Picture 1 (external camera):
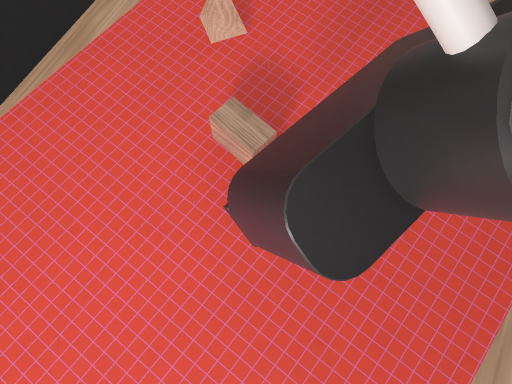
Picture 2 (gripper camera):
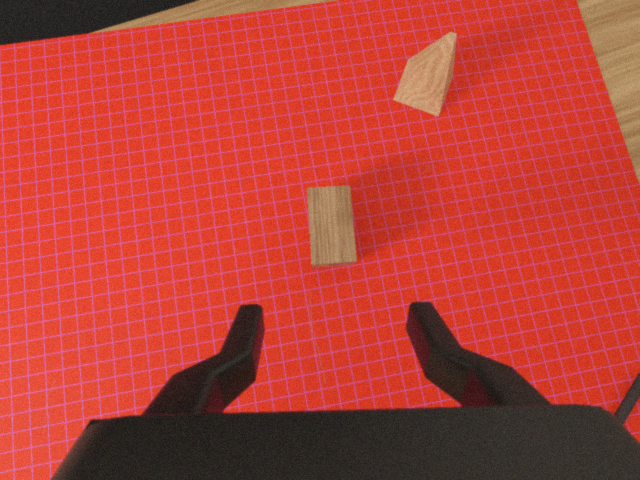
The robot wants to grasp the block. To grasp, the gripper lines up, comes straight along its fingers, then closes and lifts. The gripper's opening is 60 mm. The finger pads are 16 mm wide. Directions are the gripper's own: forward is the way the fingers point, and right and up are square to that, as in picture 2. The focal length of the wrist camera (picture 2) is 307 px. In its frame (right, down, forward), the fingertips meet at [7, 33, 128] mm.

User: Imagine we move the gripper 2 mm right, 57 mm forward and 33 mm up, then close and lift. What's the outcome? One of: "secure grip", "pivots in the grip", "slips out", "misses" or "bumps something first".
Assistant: misses

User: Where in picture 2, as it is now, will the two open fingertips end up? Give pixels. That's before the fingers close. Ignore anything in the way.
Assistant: [276, 199] and [388, 198]
